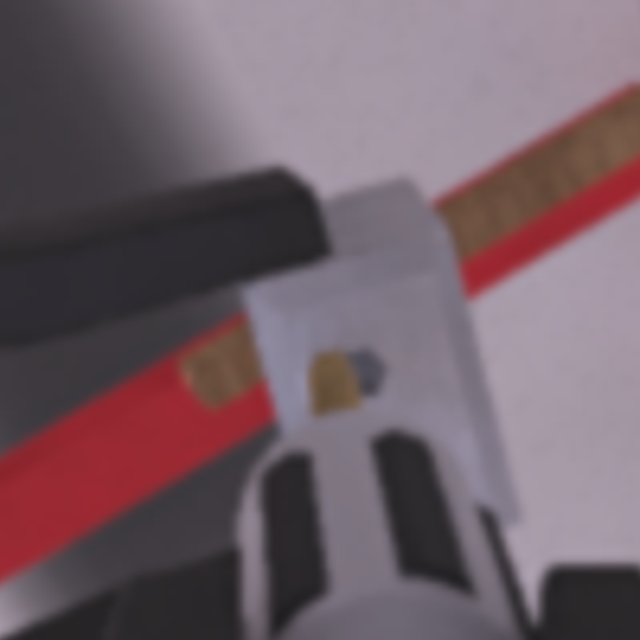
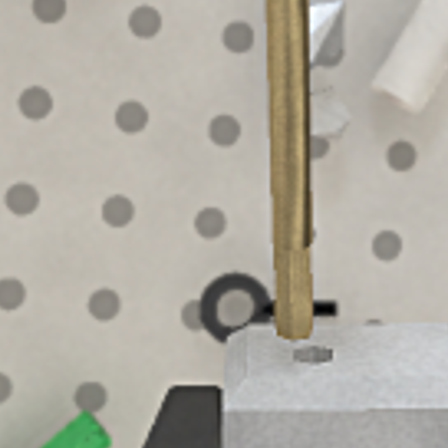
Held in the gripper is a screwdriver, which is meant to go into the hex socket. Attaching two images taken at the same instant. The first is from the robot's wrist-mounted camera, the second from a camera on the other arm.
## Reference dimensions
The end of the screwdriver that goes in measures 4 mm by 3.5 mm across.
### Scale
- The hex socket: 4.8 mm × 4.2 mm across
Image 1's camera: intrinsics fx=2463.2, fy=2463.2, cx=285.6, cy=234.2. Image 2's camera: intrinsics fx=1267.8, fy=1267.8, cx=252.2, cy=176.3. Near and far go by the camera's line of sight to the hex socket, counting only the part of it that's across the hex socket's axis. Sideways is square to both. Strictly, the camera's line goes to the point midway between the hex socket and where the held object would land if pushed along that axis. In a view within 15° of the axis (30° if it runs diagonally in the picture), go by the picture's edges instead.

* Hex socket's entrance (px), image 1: (359, 375)
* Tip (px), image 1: (330, 370)
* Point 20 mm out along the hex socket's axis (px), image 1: (388, 442)
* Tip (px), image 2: (294, 333)
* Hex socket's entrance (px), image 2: (313, 354)
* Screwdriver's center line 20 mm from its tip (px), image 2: (290, 145)
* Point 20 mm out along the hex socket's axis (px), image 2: (313, 169)
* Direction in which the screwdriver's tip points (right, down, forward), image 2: [0.03, 0.94, 0.33]
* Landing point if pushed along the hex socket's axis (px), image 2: (294, 364)
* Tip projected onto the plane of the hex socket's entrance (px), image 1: (326, 360)

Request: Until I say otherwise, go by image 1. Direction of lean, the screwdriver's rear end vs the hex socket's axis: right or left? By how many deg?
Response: 2.6 deg left

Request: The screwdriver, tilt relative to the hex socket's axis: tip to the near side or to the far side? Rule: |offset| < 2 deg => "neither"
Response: neither

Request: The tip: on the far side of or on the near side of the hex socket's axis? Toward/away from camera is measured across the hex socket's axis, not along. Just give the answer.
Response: Near side

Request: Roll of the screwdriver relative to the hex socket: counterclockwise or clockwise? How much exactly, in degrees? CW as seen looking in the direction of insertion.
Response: Can't tell exactly from this view: probably between 25.0 deg clockwise and 7.0 deg counterclockwise. A closer look or another angle would help.
